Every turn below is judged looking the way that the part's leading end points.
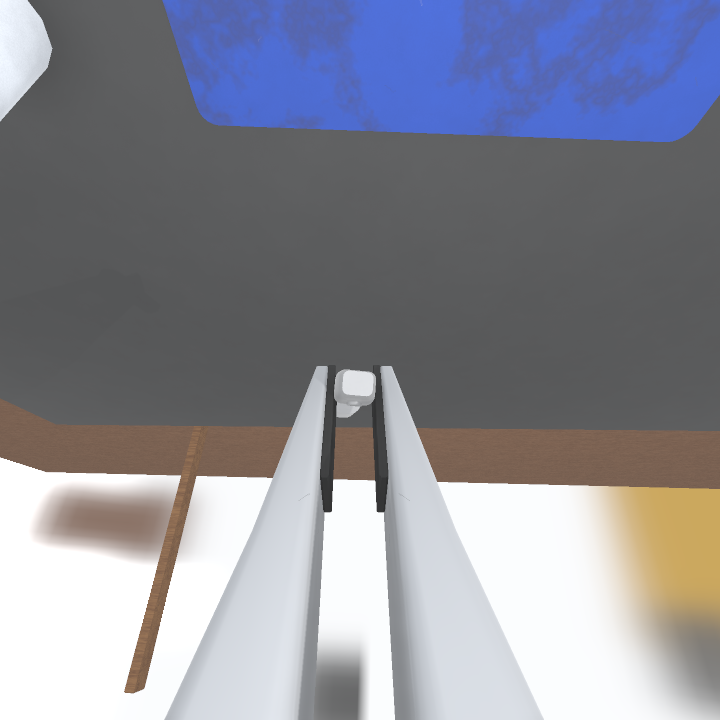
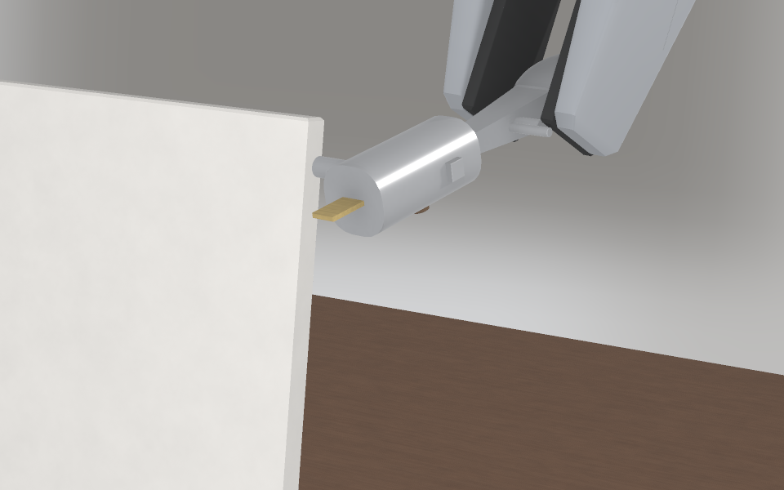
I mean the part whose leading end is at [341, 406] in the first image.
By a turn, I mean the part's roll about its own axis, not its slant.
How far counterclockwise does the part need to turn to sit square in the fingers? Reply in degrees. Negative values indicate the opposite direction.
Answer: 5
